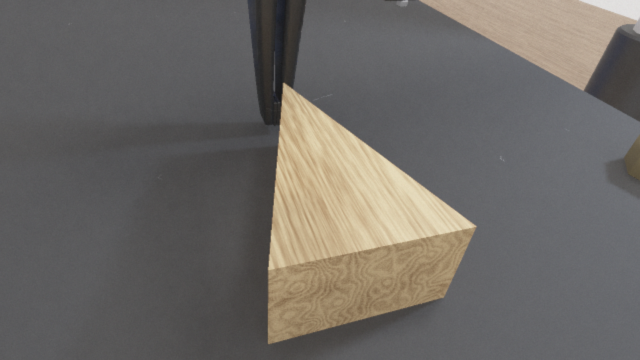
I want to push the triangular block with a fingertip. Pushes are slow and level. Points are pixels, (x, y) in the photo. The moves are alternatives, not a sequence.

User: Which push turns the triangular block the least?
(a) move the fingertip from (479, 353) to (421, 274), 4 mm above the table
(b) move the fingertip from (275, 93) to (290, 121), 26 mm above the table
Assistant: (b)

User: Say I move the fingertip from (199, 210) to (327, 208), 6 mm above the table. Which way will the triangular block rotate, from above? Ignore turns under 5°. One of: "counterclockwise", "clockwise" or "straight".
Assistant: clockwise

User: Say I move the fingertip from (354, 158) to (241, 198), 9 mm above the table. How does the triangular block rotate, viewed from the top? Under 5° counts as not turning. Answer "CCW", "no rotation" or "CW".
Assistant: CCW

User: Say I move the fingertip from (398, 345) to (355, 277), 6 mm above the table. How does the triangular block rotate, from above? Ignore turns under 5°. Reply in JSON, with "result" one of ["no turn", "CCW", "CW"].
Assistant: {"result": "no turn"}

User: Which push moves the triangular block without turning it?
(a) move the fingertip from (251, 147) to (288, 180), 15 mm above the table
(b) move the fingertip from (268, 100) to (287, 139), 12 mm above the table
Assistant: (b)

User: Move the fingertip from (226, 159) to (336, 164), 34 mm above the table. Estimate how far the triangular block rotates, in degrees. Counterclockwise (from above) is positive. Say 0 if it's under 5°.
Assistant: -27

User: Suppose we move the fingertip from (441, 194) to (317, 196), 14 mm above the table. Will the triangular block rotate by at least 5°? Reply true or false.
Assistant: true

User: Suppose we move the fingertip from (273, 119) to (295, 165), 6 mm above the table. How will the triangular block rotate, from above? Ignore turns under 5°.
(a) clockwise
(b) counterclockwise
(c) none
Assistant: c
